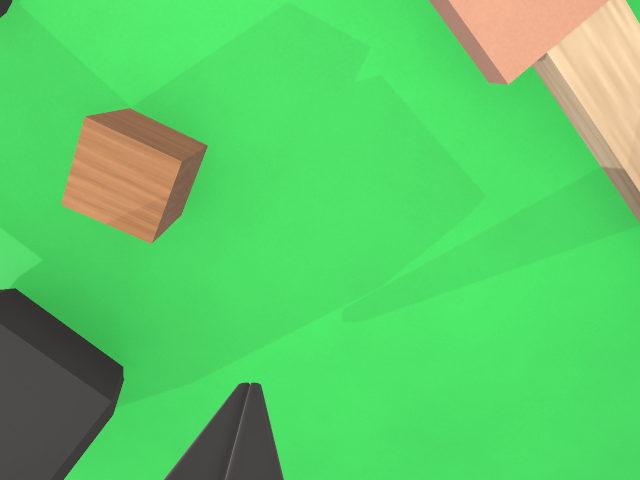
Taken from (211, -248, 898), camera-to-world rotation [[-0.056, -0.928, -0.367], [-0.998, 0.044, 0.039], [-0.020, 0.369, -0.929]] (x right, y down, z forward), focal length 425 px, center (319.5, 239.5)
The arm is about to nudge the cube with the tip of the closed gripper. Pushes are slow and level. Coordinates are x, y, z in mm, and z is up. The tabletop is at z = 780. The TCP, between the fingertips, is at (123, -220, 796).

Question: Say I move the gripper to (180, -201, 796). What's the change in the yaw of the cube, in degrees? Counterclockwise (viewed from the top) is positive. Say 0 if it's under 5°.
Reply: 0
